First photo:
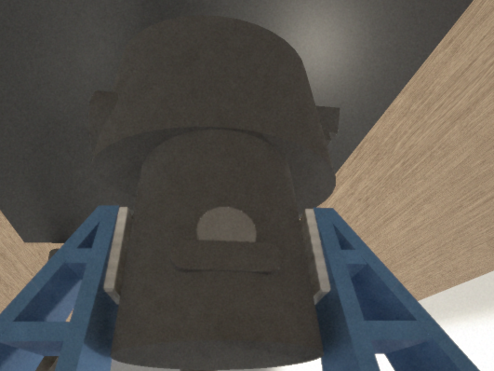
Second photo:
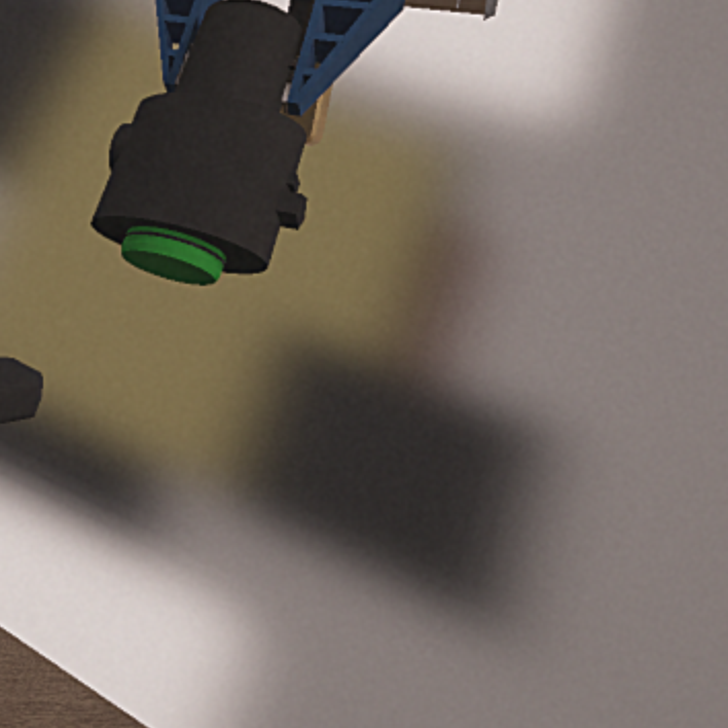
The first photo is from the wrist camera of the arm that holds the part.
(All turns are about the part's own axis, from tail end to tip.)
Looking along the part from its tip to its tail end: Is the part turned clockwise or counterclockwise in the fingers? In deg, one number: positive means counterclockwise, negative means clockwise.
4
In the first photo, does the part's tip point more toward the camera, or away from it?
Away
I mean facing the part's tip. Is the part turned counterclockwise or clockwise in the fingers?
Counterclockwise
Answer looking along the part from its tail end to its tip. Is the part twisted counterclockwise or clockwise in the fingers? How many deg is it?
4° clockwise
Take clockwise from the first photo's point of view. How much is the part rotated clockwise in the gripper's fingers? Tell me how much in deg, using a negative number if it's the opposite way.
4
